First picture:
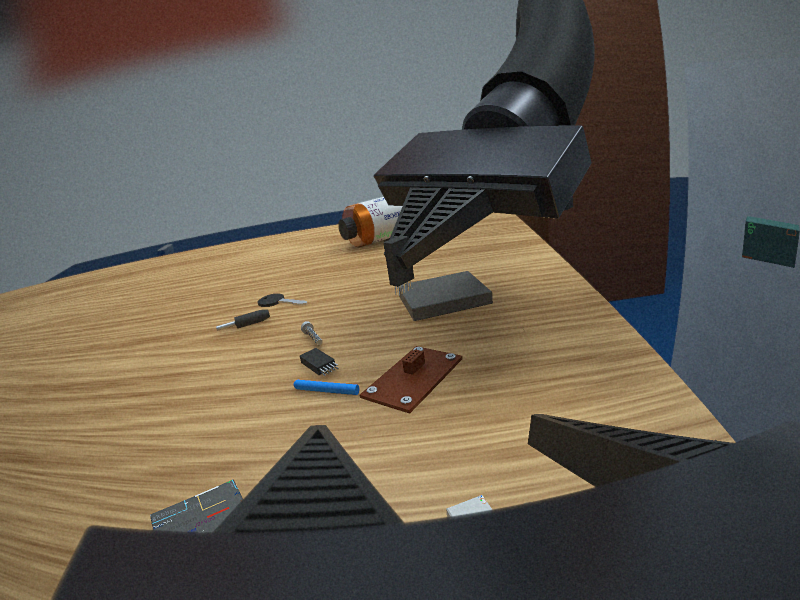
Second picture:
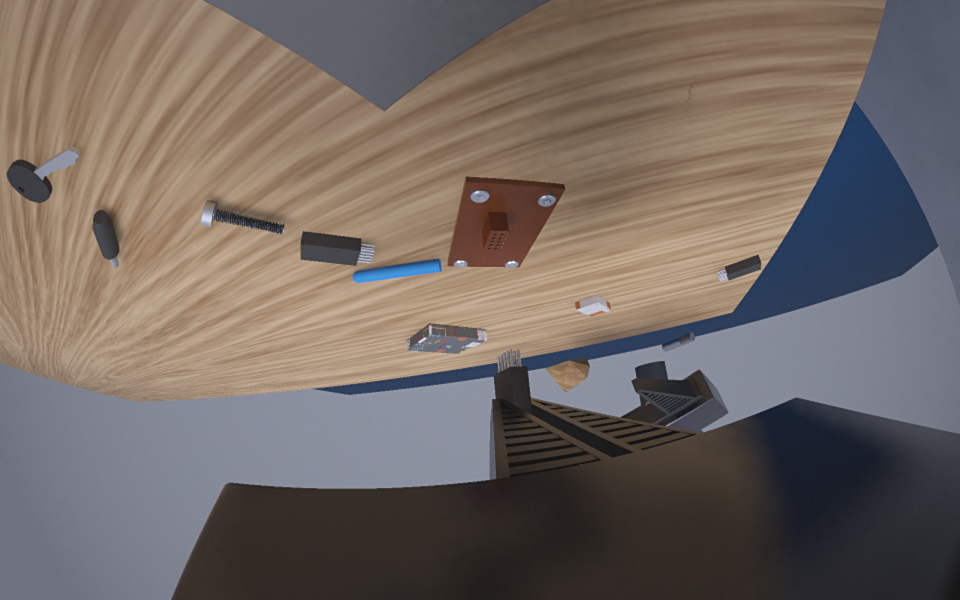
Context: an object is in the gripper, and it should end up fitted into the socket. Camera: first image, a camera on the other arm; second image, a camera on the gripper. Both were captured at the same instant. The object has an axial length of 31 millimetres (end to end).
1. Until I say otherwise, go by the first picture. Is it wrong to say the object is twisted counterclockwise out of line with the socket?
Yes

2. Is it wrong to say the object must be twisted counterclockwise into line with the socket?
No
